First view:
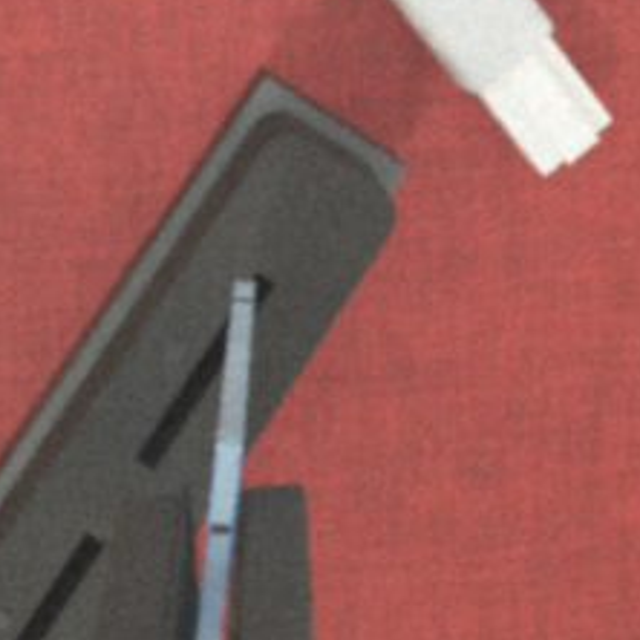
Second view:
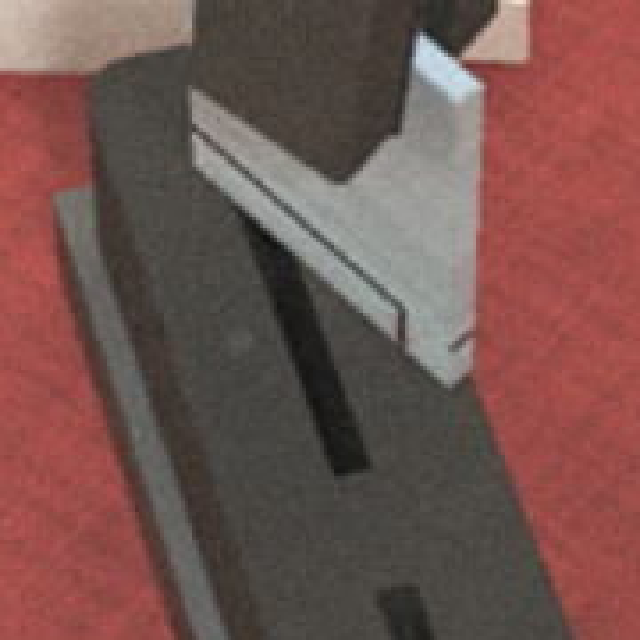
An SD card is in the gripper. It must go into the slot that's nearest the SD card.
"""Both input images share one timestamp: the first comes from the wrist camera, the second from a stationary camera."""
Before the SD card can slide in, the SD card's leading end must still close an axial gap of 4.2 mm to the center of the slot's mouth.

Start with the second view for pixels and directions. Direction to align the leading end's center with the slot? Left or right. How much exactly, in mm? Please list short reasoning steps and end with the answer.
Leading end at [330, 265], slot at [302, 332]
Gap along the axis ≈ 4.2 mm
Pushed straight in, it lands at [331, 307]
Its miss has a component of 30.3 px right
Scale that way ≈ 15.2 px/mm
Offset = 30.3 / 15.2 = 2.0 mm
=> Left, 2.0 mm

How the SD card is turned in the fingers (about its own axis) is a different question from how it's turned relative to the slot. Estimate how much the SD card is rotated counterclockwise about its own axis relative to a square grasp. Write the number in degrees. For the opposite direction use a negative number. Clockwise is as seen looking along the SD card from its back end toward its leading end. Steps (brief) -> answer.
Across its leading end, its midline runs from [319, 275] to [342, 256]
Square in the fingers, that would run from [321, 276] to [340, 255]
So it's rolled about 10° clockwise
=> -10

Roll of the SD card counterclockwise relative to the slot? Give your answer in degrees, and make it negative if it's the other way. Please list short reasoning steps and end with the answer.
Across its leading end, its midline runs from [319, 275] to [342, 256]
Matched to the slot, that would run from [315, 269] to [346, 262]
So it's rolled about 28° counterclockwise
=> 28

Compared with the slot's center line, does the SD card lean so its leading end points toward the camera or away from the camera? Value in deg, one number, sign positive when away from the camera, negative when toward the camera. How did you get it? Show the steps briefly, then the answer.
If it were straight, the SD card would be seen about 41° from end-on
It's seen about 33° from end-on
Its back end leans 41 - 33 = 8° toward the camera, so its leading end points away from the camera
=> 8

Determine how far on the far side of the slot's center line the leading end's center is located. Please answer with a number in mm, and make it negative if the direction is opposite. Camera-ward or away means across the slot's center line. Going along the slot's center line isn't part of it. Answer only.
2.1

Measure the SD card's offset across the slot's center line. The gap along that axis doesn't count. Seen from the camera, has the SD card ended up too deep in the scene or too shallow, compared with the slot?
Too deep
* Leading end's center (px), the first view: [233, 385]
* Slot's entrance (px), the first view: [206, 370]
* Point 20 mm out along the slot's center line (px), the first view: [211, 454]
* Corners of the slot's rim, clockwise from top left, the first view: [257, 271], [276, 283], [154, 471], [133, 459]
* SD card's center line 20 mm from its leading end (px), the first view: [222, 494]
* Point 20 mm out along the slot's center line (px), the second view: [295, 127]
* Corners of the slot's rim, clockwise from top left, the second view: [233, 201], [272, 193], [373, 469], [333, 478]
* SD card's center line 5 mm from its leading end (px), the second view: [330, 223]
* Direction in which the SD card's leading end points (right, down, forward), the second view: [0.03, 0.59, 0.81]
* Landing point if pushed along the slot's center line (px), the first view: [231, 369]
